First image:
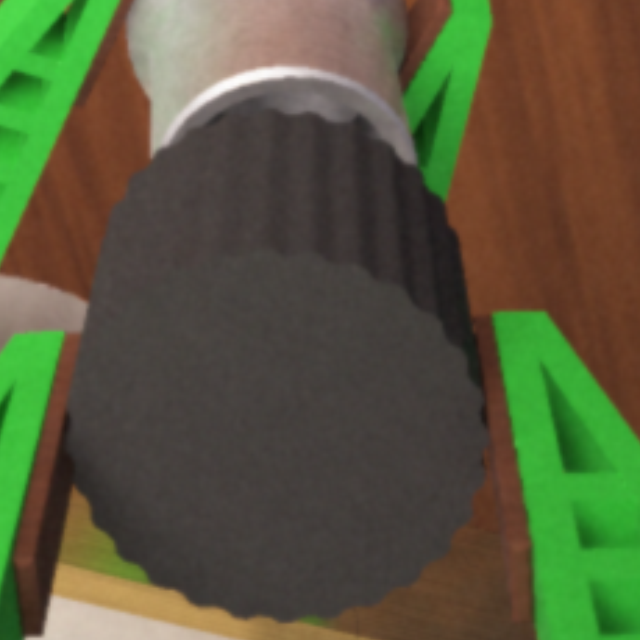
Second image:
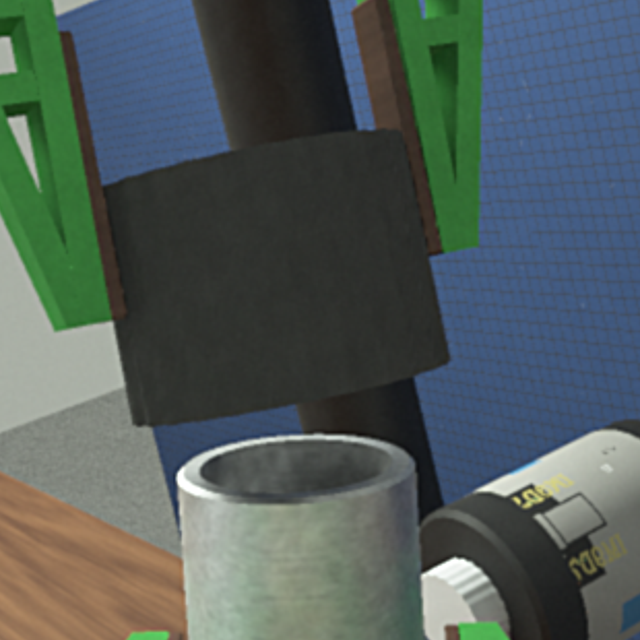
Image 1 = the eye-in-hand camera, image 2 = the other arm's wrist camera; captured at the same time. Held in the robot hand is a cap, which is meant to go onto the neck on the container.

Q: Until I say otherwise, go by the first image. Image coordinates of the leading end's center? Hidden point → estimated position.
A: x=280, y=276

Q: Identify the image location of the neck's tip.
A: x=285, y=182

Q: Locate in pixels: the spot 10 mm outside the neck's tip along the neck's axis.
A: x=295, y=264

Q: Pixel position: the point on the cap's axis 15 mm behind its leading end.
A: x=277, y=389

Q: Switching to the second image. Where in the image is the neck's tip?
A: x=295, y=464

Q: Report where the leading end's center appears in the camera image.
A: x=291, y=391

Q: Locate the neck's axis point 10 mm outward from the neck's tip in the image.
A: x=288, y=357

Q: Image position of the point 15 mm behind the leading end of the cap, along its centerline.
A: x=258, y=228

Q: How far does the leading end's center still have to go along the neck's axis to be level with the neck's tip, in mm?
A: 7.6 mm

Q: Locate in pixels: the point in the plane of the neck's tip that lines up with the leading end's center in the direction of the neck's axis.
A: x=296, y=474

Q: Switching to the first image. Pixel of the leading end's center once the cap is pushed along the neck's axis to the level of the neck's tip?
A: x=273, y=214

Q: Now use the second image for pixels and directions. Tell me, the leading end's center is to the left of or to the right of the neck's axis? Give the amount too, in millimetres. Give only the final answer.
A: Right, 0.1 mm

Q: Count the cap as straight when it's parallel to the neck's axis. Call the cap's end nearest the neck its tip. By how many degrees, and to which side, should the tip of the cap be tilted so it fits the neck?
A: 8° to the left

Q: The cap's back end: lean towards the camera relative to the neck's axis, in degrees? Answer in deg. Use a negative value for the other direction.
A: -8

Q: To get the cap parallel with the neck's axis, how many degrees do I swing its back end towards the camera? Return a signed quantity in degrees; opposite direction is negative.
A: 8

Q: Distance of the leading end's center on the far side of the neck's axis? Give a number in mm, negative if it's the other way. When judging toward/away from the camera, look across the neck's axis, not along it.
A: -3.4

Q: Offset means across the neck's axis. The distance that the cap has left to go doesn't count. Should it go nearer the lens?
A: No

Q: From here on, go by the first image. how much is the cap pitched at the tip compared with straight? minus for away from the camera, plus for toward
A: -11°

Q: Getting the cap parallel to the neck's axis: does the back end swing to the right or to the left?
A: Right

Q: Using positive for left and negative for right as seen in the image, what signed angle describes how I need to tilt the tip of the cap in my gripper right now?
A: 4°
